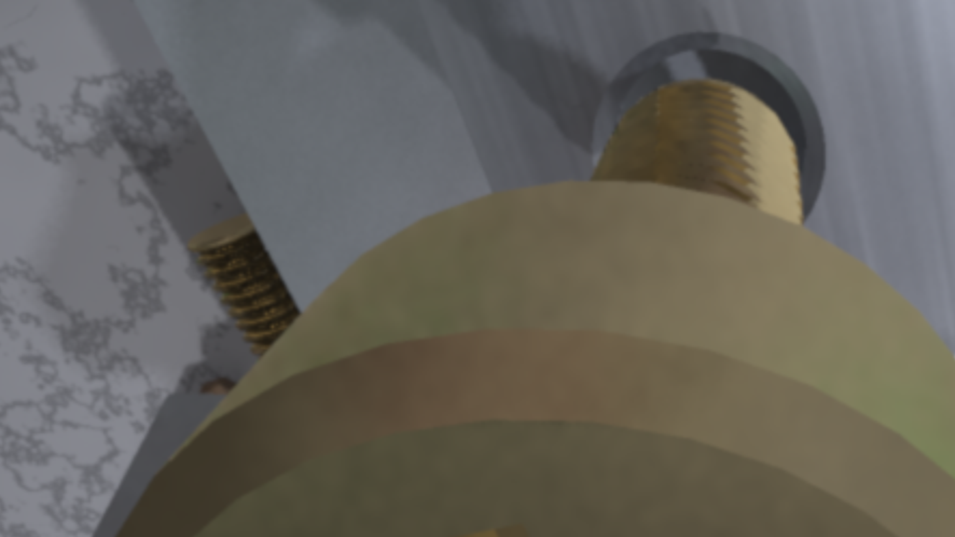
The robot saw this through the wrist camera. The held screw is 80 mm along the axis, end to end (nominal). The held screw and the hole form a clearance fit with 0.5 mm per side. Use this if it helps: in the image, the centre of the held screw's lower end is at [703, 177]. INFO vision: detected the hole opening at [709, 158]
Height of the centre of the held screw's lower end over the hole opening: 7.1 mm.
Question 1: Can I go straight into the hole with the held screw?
Yes. It's lined up and straight, so guide it straight in.
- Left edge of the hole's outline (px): [611, 136]
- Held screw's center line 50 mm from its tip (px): [657, 420]
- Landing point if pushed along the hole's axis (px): [706, 156]
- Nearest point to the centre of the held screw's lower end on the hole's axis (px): [705, 178]
